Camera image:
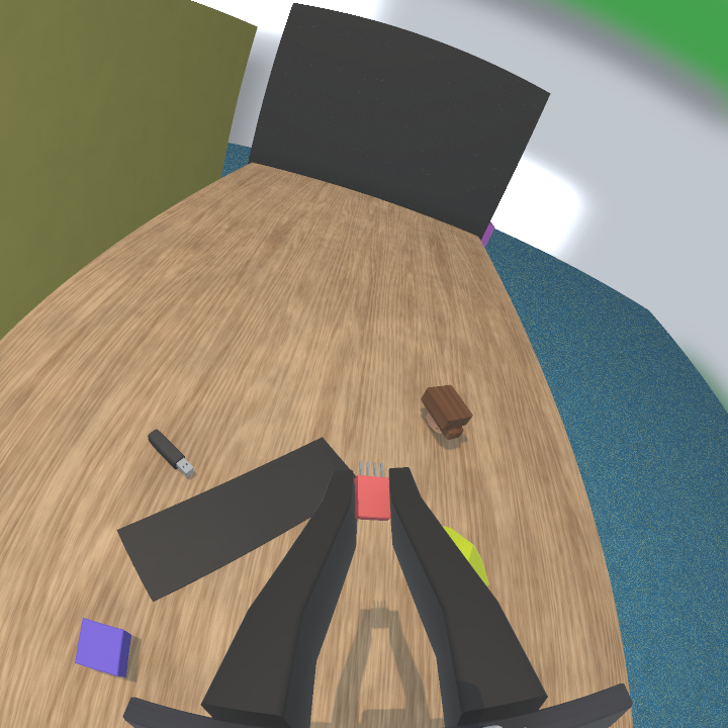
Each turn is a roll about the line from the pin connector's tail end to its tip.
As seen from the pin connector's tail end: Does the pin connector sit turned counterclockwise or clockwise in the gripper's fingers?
Clockwise
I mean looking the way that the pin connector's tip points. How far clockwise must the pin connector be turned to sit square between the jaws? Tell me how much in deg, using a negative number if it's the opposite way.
-22
